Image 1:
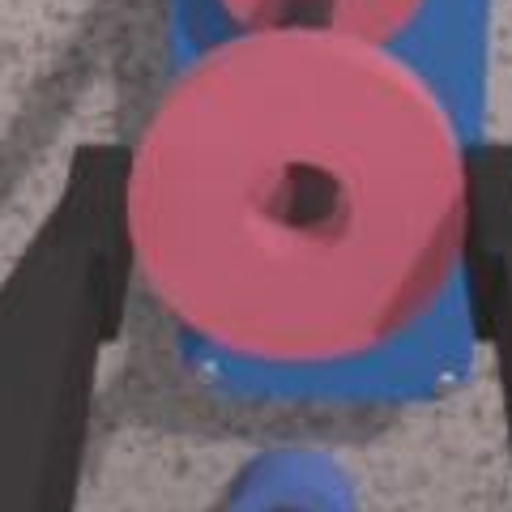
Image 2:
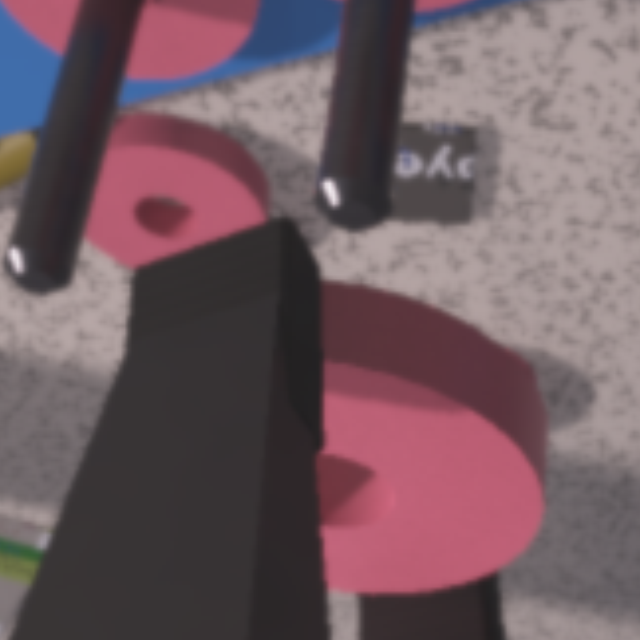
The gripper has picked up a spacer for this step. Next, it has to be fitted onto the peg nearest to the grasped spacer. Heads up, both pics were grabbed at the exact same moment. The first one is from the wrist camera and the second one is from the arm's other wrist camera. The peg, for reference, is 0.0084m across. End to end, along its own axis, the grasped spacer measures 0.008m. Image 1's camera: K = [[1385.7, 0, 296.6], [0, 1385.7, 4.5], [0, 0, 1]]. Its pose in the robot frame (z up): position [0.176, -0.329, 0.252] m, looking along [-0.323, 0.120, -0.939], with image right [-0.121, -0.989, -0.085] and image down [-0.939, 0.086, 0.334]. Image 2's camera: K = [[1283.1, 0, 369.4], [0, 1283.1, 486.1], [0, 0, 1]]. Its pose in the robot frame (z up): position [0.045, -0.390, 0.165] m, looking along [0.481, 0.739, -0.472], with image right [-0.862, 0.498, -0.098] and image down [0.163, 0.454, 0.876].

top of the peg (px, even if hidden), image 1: [293, 69]
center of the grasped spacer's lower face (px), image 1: [297, 179]
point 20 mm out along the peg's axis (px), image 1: [278, 130]
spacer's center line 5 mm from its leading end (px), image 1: [297, 198]
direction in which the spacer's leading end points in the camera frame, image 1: [0.01, -0.32, 0.95]
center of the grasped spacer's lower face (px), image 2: [340, 415]
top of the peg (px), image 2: [351, 217]
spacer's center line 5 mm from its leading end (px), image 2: [331, 460]
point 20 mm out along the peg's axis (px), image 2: [329, 376]
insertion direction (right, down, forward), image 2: [0.10, -0.88, 0.47]
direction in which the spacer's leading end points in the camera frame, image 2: [0.14, -0.84, 0.52]
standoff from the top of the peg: 0.0267 m
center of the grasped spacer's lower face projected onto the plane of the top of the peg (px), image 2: [368, 193]
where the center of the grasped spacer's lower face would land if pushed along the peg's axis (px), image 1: [314, 91]
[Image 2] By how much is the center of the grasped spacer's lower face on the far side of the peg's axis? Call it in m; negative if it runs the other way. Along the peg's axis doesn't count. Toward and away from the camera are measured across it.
-0.0040
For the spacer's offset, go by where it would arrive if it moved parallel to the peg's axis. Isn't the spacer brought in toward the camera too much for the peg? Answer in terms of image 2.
Yes
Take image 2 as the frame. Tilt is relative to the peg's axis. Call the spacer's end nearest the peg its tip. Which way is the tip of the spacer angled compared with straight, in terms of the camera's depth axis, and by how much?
Away from the camera, 3°
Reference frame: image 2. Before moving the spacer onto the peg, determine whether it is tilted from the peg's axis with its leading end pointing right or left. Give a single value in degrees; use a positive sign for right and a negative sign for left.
3
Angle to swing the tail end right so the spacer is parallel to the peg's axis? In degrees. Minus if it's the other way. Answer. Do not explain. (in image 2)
3
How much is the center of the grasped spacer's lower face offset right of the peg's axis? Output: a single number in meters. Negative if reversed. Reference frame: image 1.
0.0034
